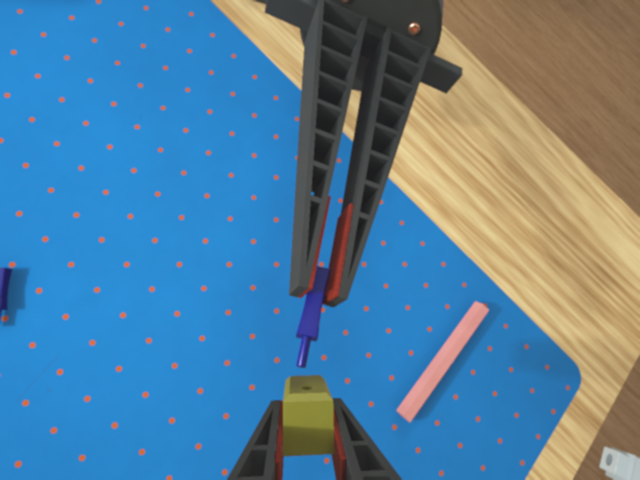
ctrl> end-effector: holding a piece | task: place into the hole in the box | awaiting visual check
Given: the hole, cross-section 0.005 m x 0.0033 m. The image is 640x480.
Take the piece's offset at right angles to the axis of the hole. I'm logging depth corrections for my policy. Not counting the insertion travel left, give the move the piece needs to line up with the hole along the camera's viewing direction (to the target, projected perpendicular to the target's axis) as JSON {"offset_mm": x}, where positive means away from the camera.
{"offset_mm": 4.8}
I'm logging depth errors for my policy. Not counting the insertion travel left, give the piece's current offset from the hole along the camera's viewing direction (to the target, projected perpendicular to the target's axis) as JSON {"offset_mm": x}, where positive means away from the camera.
{"offset_mm": -4.8}
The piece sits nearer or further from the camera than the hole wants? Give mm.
Nearer, 4.8 mm.
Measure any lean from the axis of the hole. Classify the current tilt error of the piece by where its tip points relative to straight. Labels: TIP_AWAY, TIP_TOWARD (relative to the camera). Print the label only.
TIP_TOWARD
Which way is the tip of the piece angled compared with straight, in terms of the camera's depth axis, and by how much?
Toward the camera, 16°
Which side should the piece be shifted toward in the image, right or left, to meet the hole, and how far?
Right, 1.7 mm
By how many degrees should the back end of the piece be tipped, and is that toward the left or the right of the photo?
12°, toward the left.
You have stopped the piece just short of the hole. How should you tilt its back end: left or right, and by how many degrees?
Left, 12°
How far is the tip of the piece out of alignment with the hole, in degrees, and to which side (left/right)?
12 degrees, left
